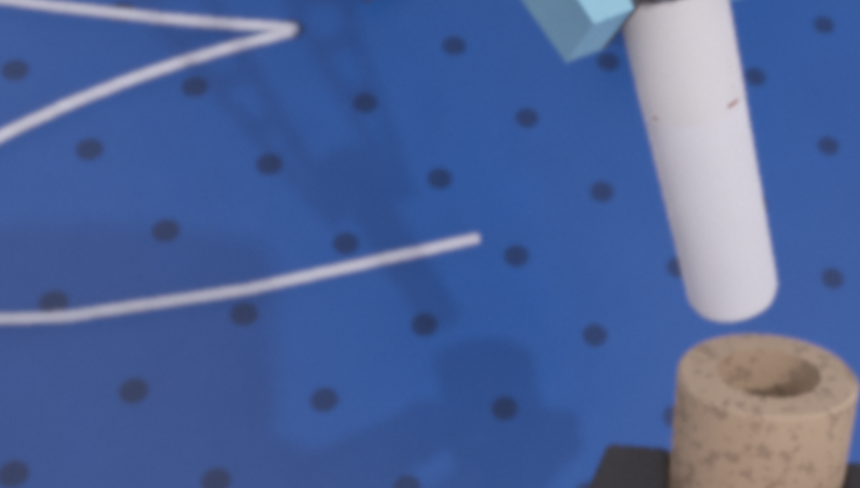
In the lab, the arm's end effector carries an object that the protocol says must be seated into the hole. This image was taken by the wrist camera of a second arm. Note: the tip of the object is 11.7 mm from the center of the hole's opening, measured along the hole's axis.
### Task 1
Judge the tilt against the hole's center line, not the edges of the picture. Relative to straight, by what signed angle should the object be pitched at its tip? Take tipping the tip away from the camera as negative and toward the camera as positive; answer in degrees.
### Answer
+12.6°

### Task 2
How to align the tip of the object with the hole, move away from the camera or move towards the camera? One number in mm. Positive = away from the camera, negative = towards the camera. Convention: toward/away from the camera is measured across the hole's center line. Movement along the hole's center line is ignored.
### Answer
+6.9

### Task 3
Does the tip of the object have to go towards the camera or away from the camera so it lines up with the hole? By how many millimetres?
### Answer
6.9 mm away

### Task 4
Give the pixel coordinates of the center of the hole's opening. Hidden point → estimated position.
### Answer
(768, 372)

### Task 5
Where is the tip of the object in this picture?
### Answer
(734, 297)

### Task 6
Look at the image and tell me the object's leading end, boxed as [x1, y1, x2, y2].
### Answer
[694, 274, 773, 321]

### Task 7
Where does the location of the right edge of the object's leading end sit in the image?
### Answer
(773, 293)

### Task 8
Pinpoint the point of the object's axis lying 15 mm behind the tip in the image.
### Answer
(706, 166)

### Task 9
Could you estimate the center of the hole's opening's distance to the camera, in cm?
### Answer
12.2 cm

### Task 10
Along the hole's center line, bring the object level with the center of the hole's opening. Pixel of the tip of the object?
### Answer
(724, 396)

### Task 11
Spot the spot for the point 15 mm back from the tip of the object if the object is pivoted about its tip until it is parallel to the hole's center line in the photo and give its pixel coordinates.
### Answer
(748, 153)
